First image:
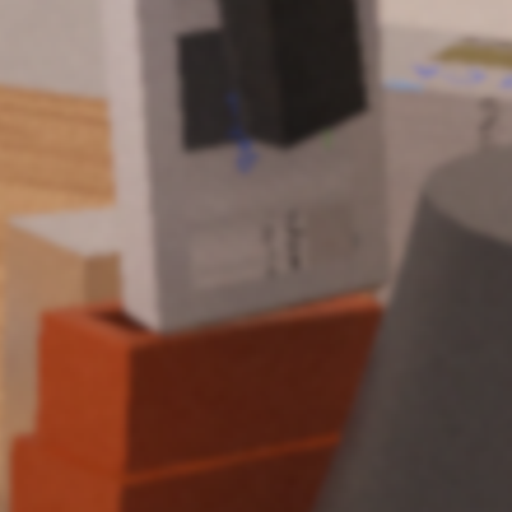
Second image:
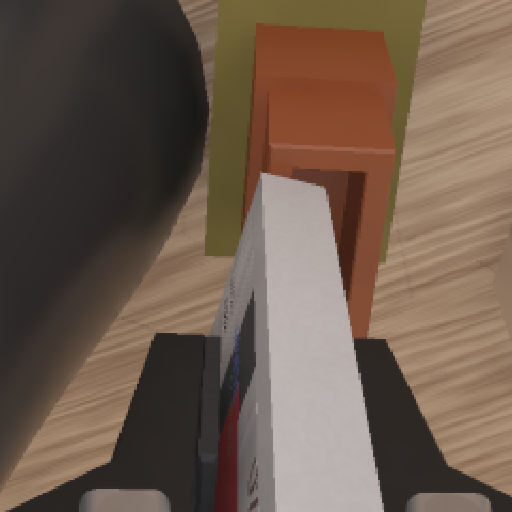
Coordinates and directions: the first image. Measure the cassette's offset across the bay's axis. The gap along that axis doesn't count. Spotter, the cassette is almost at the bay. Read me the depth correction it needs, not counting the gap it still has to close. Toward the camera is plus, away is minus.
-6 mm
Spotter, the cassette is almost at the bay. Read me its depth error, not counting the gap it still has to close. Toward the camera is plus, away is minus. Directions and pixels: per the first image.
+6 mm
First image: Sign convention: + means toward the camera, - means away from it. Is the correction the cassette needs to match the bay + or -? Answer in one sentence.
The correction is -.
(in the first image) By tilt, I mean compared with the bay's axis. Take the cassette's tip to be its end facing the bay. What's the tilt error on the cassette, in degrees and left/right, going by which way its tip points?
6° right
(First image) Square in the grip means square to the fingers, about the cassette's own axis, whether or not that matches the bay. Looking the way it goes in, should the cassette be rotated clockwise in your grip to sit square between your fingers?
No
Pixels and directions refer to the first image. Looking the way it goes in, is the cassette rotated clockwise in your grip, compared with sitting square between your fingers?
Yes
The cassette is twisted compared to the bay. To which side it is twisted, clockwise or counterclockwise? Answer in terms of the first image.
Clockwise
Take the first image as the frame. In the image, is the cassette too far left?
No
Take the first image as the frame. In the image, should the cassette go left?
Yes
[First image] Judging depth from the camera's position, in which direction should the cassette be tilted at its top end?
Away from the camera's position
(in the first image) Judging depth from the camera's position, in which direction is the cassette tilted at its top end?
Toward the camera's position
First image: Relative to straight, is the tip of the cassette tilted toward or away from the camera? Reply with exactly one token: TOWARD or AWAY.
AWAY
